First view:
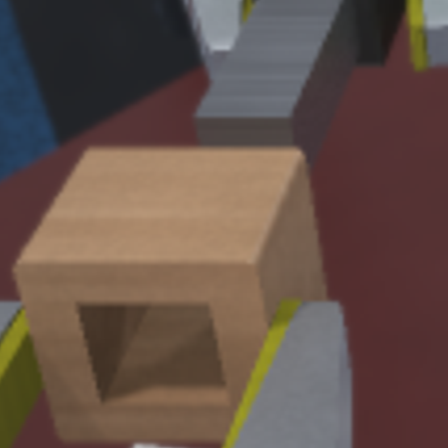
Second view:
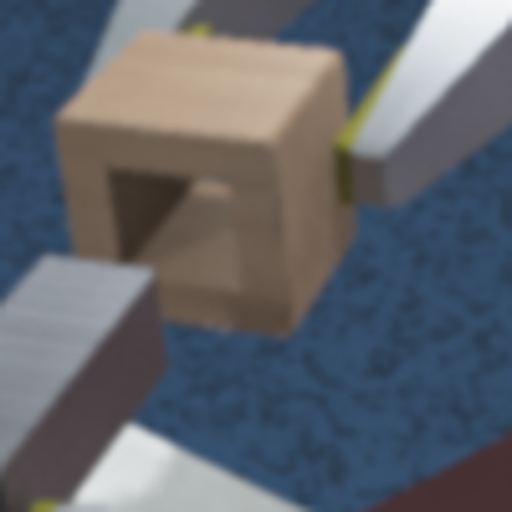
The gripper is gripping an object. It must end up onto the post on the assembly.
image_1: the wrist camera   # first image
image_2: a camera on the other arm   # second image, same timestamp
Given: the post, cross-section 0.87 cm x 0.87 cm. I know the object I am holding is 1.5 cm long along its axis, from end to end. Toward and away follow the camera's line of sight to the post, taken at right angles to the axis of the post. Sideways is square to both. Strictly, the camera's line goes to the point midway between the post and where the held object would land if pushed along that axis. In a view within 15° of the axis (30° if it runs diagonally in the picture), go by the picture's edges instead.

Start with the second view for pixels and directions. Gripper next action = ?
It's lined up and straight, so slide it straight on.
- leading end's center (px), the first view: [211, 234]
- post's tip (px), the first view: [248, 156]
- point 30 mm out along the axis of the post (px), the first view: [138, 388]
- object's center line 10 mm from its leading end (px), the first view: [174, 312]
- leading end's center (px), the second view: [173, 229]
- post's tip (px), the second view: [107, 312]
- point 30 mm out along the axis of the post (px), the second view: [264, 115]
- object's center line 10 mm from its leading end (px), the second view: [224, 165]
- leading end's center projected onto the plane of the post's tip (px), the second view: [107, 312]
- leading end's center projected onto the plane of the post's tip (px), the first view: [248, 156]
